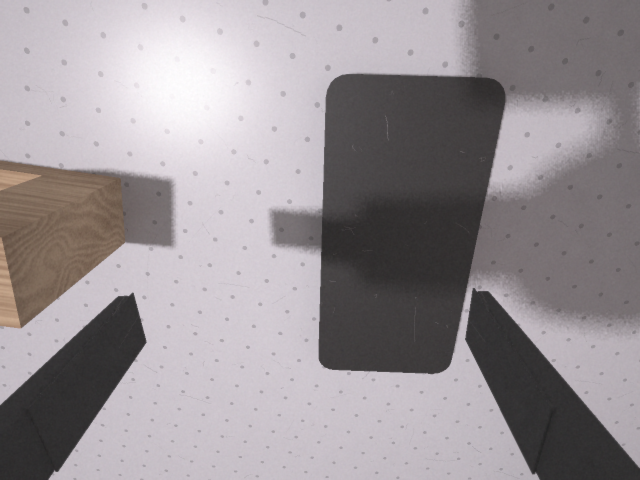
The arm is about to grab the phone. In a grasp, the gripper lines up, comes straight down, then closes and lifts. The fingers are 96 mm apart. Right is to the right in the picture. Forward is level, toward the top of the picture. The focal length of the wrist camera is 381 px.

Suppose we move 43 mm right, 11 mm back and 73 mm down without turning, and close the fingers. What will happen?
It's held firmly, and lifts cleanly.

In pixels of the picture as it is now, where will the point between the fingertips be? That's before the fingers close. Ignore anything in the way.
(404, 246)

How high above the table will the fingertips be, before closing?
6 mm

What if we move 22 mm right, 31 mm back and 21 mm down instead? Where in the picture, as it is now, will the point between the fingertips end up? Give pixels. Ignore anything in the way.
(367, 353)

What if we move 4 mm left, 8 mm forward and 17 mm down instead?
(293, 264)

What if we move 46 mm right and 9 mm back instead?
(457, 344)

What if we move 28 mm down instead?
(307, 270)

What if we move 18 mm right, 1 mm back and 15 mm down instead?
(361, 294)

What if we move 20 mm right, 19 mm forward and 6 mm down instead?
(371, 249)

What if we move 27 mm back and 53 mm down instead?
(311, 297)
